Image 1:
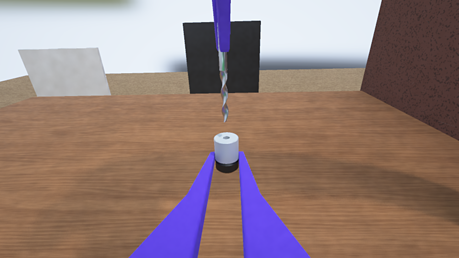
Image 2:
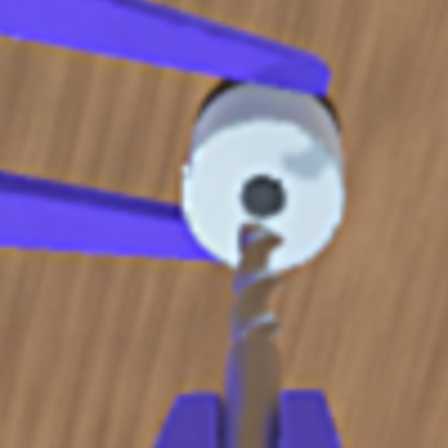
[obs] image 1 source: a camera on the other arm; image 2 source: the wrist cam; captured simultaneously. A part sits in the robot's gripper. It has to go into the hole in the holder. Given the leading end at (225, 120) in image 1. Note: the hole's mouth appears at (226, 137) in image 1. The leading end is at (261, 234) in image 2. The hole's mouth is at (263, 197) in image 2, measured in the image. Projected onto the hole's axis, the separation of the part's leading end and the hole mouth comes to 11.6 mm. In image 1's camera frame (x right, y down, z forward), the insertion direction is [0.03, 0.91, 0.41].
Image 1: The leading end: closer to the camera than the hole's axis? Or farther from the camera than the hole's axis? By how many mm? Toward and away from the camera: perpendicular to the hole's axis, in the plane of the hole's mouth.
0.0 mm
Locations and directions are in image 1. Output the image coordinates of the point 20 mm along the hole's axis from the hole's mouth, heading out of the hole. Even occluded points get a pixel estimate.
(225, 108)
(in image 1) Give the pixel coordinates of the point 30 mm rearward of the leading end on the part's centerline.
(223, 72)
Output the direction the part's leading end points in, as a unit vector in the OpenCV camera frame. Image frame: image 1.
[0.03, 0.91, 0.41]
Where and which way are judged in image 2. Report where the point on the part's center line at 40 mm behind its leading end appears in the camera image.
(251, 404)
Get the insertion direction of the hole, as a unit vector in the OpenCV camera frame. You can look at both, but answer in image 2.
[-0.01, -0.30, 0.95]
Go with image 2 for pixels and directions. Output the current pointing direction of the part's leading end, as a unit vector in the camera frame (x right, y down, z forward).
[-0.01, -0.29, 0.96]
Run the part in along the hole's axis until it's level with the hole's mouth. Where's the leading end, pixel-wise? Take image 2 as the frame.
(263, 197)
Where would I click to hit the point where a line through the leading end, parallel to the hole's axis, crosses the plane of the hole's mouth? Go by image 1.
(226, 137)
